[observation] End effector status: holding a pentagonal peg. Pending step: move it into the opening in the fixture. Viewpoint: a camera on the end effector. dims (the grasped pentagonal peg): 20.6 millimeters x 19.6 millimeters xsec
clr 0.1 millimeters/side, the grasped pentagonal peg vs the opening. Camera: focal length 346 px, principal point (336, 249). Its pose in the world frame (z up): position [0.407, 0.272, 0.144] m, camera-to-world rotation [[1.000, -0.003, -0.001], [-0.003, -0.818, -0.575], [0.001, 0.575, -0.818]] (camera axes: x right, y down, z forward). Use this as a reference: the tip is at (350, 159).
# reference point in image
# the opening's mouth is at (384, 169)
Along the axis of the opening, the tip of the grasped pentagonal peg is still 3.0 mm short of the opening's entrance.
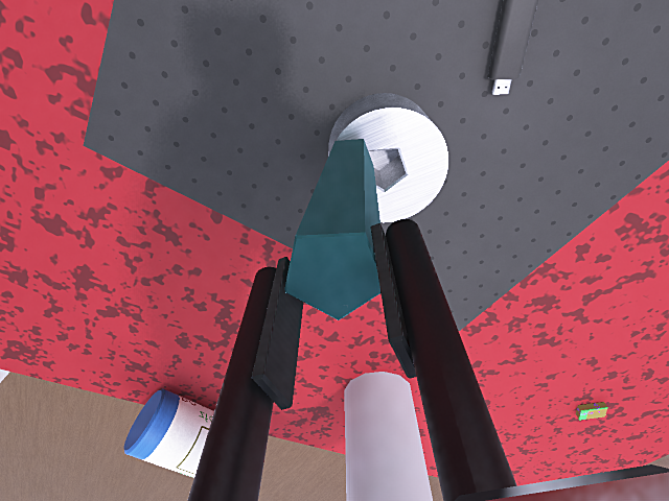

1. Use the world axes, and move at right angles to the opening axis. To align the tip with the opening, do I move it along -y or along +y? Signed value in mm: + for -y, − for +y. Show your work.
Move right ≈ 14.2 mm, along [0.97, 0.24, 0.00]
Move to the far side ≈ 9.7 mm, along [0.24, -0.97, 0.00]
y: 14.2 × 0.24 + 9.7 × -0.97 = -6.0 mm
Answer: 6.0
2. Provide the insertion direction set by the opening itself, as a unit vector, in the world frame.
[0.00, 0.00, -1.00]
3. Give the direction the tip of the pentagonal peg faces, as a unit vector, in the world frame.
[0.07, -0.14, -0.99]
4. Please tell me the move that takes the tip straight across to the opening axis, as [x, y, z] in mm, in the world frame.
[16.1, -6.0, 0.0]
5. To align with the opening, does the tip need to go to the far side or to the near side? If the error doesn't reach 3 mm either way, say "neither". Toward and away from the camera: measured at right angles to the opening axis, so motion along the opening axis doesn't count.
Far side
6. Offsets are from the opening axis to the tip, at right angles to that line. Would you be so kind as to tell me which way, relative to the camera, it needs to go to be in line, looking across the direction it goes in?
Away from the camera
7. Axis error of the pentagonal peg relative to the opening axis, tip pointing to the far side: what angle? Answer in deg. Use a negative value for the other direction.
9
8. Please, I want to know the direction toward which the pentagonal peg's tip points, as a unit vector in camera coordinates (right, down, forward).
[0.07, -0.45, 0.89]
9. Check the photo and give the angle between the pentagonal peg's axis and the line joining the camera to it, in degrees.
12°
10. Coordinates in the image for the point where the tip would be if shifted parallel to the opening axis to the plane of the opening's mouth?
(350, 157)
